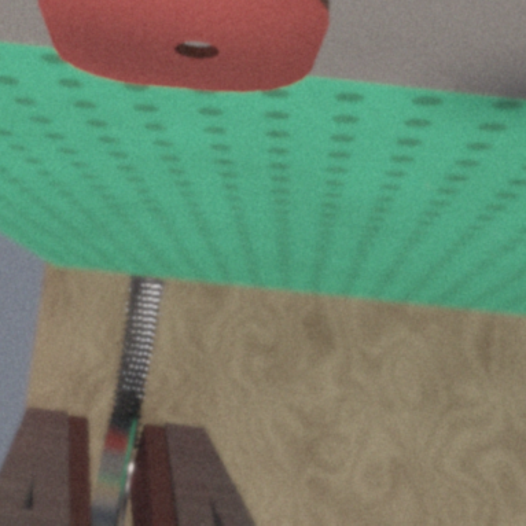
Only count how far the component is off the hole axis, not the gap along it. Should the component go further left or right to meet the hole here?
right

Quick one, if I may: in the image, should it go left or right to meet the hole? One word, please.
right

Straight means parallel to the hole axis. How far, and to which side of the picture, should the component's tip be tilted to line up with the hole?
4° to the left

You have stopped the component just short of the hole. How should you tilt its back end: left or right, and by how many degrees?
Right, 4°

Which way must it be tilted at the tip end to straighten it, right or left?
left

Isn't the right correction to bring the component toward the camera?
No

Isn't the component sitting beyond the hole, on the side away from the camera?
No
